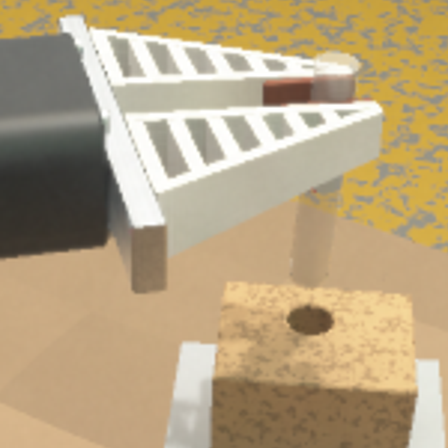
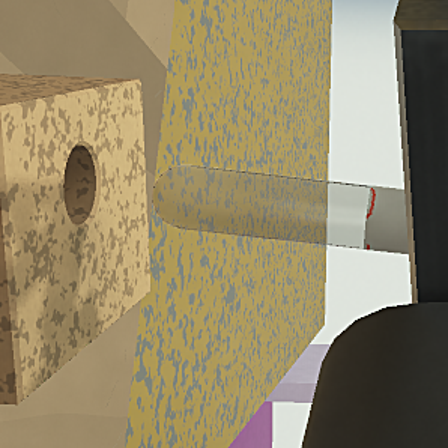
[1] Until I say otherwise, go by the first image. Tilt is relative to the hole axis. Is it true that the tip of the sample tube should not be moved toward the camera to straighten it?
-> No
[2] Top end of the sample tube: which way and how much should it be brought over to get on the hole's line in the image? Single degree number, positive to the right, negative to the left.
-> -2°
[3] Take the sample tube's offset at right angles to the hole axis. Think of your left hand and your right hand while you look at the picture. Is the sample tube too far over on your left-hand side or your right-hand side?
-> It's too far over on the left-hand side.
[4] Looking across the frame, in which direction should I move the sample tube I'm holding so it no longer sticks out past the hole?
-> To the right.
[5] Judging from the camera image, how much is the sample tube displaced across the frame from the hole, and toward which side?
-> 1.5 mm toward the left
